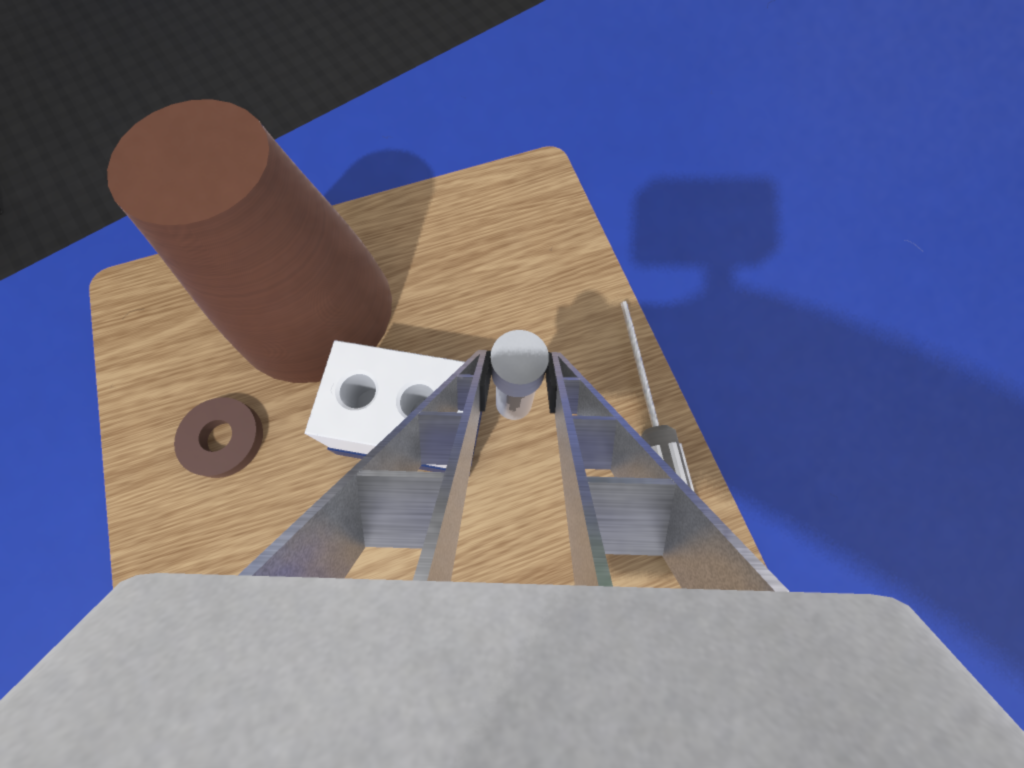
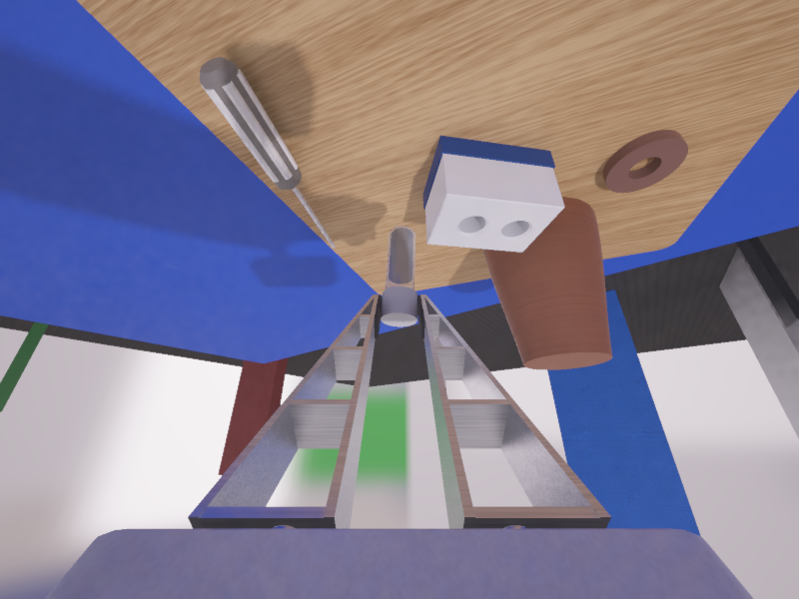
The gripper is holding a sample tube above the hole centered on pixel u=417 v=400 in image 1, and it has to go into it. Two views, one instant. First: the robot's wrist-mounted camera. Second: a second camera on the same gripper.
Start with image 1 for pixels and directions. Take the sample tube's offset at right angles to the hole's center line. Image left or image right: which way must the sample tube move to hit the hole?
Image left

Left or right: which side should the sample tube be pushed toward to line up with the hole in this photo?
left

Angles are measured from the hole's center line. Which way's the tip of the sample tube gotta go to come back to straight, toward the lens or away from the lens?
Toward

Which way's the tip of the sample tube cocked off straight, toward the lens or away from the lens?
Away

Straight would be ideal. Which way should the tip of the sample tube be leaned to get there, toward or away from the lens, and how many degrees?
Toward the lens, 2°

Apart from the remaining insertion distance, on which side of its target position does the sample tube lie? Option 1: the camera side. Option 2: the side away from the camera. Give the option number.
1

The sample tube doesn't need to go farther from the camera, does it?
Yes, it does.
